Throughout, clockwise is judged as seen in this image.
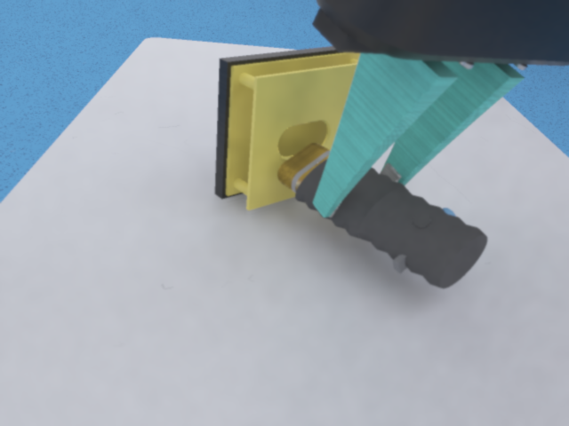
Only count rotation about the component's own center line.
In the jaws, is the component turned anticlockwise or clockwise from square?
anticlockwise
